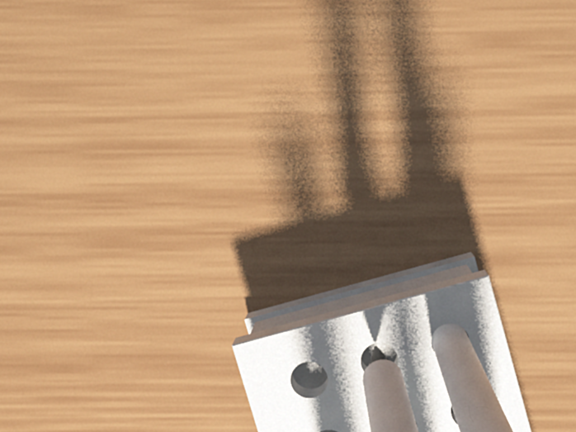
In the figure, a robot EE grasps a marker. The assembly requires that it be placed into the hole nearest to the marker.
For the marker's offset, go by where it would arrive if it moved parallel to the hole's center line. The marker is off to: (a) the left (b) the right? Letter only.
a
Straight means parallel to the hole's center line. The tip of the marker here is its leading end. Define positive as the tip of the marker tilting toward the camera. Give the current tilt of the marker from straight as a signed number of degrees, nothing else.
6
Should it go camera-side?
No.
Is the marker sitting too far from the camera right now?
No
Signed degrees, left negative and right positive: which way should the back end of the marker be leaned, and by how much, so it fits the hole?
-3°
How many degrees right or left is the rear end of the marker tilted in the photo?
3° right.
